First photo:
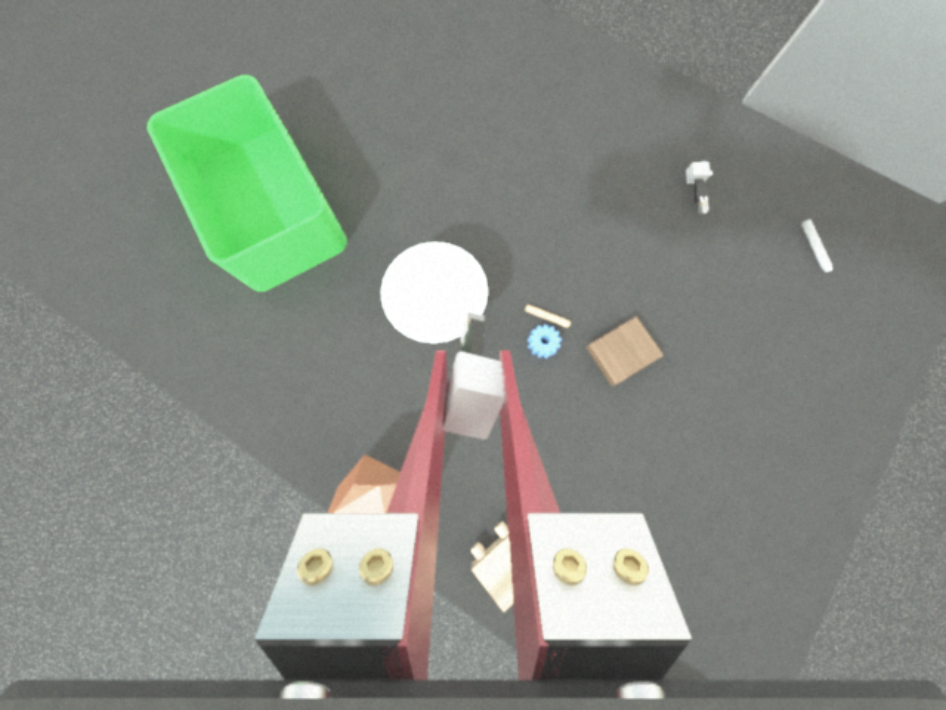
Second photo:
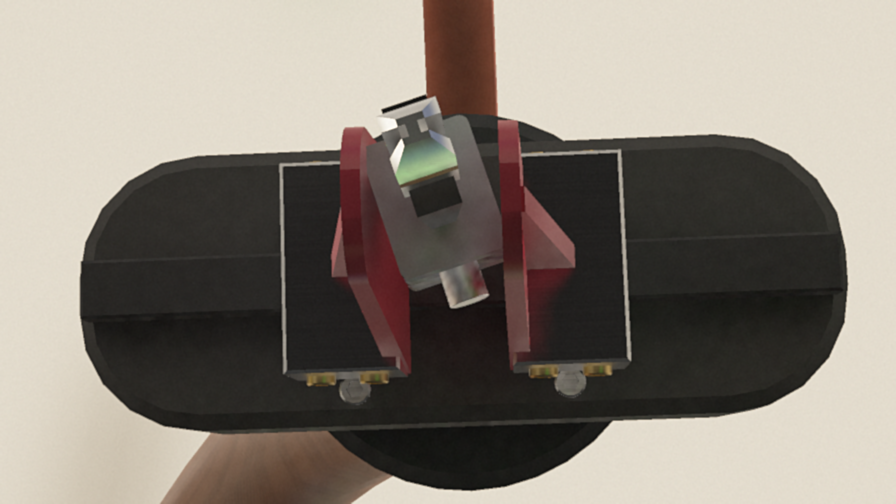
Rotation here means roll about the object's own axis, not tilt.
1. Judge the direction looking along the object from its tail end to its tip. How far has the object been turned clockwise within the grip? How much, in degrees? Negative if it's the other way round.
17
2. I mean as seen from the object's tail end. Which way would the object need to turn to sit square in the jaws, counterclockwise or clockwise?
counterclockwise
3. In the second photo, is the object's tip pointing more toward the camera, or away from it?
toward
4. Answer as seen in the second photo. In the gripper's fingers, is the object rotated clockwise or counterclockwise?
counterclockwise
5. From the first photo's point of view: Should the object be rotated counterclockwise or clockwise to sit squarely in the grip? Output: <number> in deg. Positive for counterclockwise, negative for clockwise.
17
